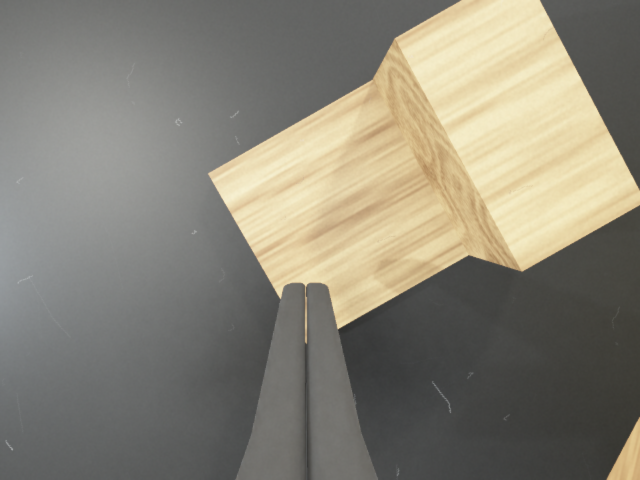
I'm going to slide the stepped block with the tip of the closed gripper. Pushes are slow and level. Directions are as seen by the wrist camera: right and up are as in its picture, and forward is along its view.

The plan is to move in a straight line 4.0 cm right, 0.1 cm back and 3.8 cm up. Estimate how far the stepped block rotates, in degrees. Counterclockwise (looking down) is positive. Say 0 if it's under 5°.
0

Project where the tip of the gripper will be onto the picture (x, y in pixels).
[476, 124]
